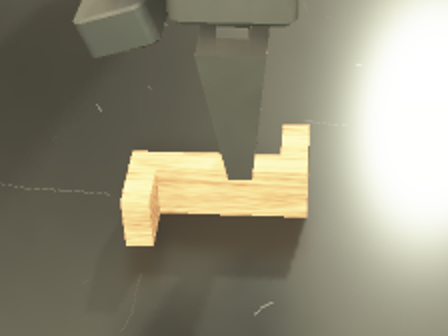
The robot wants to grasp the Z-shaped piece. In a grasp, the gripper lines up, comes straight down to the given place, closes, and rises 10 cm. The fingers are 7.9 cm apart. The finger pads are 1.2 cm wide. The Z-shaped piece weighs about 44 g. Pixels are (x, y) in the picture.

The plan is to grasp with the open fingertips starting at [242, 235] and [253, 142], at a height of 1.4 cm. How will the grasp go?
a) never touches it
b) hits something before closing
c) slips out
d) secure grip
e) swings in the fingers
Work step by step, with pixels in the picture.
Way in: clear.
The fingers overlap it by 1.8 cm from their tips.
Width at the pads: 1.4 cm
Once gripped, the pads press on it head-on.
Weight: about 44 g
Center of mass: [219, 184], 1.5 cm horizontally from the middle of where it's gripped
The pads can hold that.
Answer: d
